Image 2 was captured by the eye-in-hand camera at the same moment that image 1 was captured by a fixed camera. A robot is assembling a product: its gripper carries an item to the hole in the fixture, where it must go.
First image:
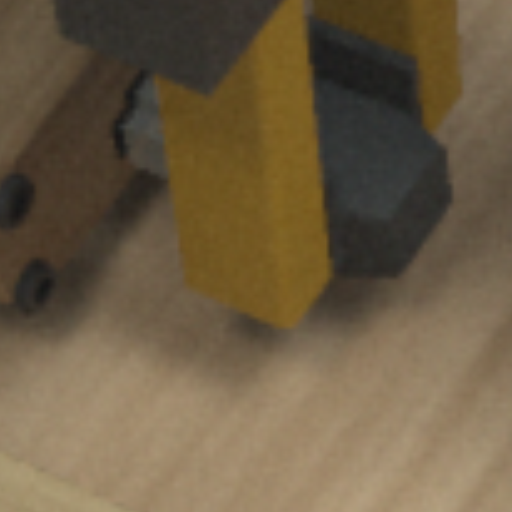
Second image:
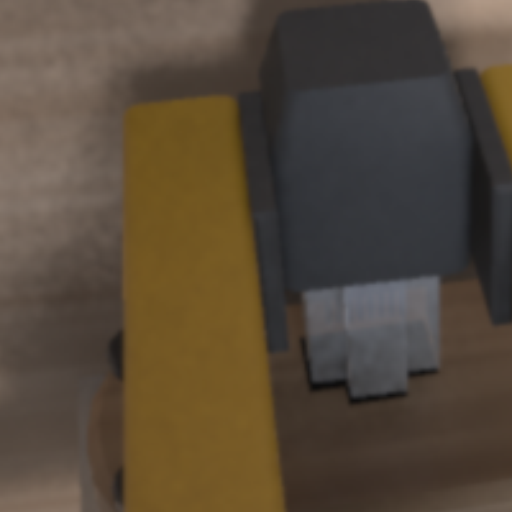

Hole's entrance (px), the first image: (143, 107)
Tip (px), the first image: (152, 109)
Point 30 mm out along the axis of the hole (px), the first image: (371, 198)
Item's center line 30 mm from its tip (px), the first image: (380, 195)
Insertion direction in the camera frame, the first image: [-0.90, -0.32, 0.28]
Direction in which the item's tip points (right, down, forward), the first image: [-0.90, -0.30, 0.31]
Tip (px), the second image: (370, 349)
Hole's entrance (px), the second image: (368, 355)
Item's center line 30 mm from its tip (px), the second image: (362, 95)
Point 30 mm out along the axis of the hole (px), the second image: (356, 98)
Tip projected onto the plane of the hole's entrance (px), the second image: (371, 359)
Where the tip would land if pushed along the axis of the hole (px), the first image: (141, 105)

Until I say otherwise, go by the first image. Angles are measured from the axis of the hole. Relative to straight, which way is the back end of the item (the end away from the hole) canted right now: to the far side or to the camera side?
Camera side
